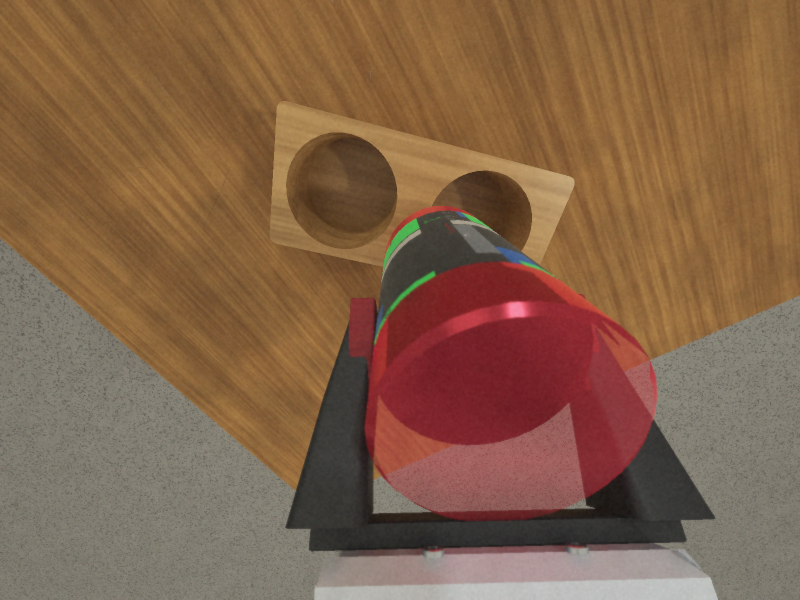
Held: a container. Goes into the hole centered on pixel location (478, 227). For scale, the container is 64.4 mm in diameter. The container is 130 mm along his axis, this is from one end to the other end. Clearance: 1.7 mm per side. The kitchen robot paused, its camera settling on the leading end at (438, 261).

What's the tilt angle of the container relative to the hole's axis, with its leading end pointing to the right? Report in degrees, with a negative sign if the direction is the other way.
0
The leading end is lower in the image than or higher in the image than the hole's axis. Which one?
lower
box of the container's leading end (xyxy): [387, 209, 489, 306]
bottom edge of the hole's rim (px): (473, 277)
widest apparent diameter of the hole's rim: 111 px
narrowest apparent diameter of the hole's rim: 100 px
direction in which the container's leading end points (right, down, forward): [-0.01, -0.42, 0.91]
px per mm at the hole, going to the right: 1.5
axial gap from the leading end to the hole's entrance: 23.6 mm
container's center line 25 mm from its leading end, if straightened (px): (444, 275)
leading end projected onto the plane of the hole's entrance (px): (434, 250)
